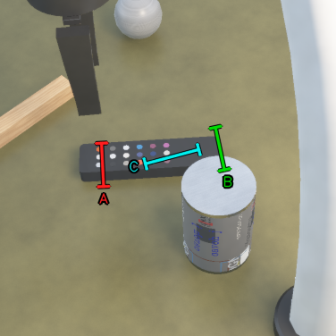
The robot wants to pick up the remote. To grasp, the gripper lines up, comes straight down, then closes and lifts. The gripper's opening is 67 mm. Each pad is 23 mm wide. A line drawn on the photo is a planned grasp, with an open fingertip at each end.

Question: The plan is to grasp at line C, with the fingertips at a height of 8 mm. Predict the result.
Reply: A finger hits the remote on the way in.
